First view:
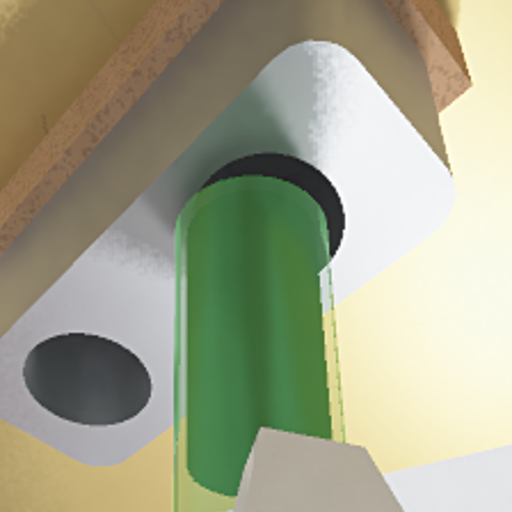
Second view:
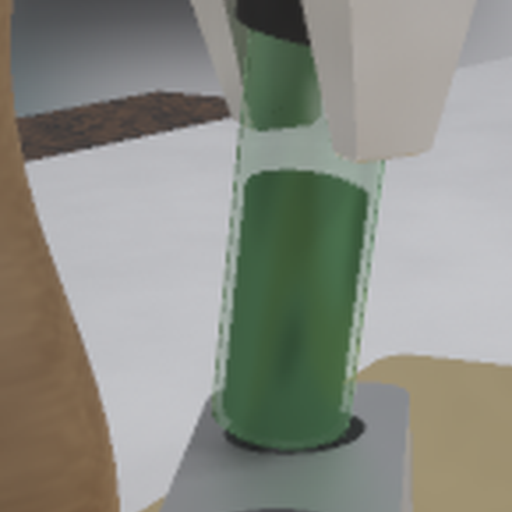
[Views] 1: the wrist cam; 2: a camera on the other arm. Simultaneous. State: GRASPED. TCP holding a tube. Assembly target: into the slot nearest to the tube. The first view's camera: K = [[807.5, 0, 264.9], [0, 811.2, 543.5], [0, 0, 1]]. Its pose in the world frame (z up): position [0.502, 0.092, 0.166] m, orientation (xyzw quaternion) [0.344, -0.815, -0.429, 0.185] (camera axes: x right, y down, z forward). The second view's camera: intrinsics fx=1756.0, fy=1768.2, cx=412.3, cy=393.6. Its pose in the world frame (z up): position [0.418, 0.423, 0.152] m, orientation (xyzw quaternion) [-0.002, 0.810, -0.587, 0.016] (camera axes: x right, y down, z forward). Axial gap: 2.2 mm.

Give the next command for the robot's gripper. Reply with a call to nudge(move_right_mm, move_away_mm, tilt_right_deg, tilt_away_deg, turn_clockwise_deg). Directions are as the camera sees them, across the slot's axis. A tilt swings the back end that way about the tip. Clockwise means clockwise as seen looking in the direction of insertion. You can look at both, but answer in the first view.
nudge(2.6, 0.7, -2, -11, 0)
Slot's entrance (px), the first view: [268, 227]
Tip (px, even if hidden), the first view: [251, 232]
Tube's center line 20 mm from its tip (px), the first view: [255, 340]
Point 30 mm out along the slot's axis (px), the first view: [269, 363]
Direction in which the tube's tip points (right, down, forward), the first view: [-0.04, -0.92, 0.39]
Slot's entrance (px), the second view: [295, 429]
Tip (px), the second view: [280, 420]
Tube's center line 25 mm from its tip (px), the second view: [296, 281]
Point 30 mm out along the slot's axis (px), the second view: [286, 255]
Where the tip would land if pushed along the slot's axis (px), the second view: [280, 432]
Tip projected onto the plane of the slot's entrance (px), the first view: [251, 223]

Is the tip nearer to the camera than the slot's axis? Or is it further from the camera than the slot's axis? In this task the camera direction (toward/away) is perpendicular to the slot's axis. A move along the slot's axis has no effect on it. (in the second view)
Nearer

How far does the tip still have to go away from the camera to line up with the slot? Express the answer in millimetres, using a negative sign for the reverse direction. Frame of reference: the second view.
+1
